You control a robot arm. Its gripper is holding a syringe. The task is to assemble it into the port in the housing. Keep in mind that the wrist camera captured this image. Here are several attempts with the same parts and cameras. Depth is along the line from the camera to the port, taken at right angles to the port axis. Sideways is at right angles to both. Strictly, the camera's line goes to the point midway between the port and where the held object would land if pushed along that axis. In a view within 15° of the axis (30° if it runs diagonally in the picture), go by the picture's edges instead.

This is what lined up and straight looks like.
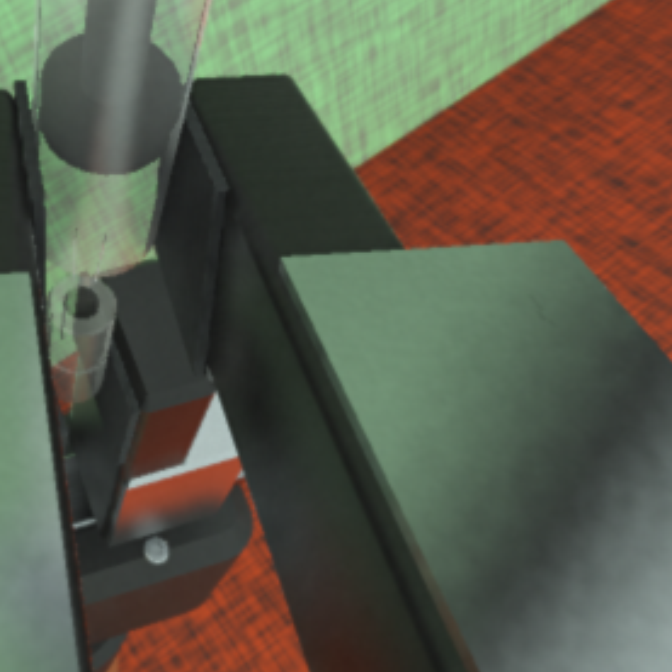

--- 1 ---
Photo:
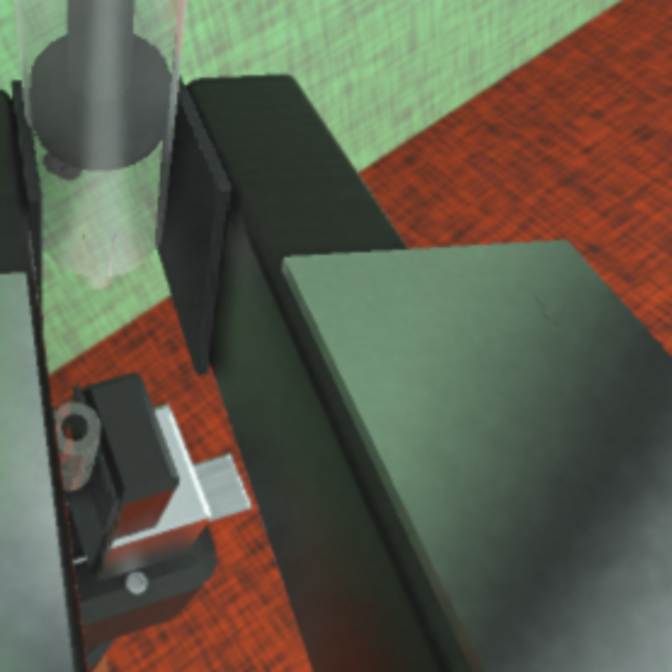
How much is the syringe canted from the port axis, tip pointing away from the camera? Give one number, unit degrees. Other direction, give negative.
-3

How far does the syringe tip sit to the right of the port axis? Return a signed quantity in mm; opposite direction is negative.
0
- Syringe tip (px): [98, 278]
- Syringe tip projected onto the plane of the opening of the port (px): [72, 425]

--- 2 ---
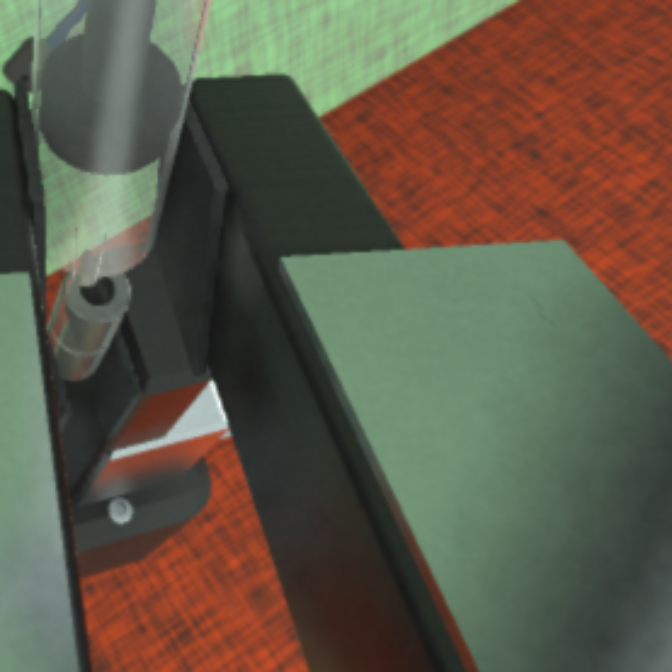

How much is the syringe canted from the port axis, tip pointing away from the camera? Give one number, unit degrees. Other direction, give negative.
-2

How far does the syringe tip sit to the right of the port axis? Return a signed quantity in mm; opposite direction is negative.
-2
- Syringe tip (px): [85, 275]
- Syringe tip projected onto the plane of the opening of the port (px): [77, 294]

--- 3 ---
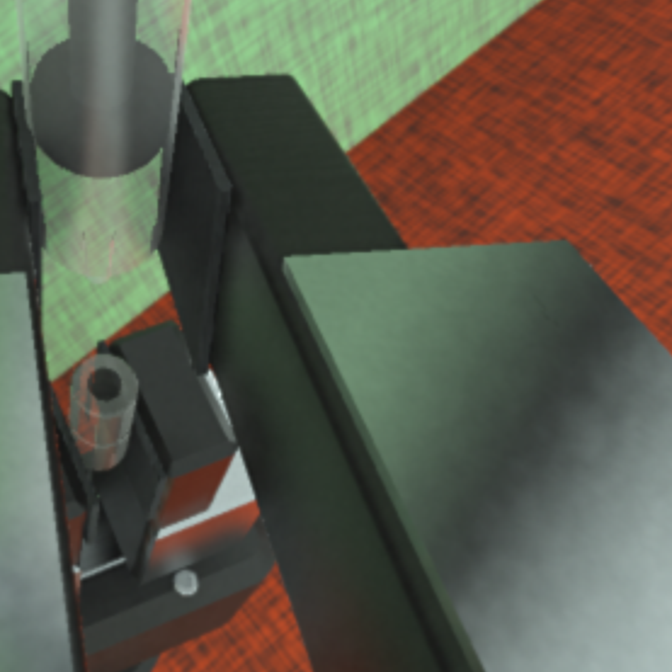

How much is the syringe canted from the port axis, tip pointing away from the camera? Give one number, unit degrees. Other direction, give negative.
0

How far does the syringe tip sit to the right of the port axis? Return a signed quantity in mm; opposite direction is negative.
-2
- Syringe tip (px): [98, 273]
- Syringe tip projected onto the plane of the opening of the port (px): [92, 337]
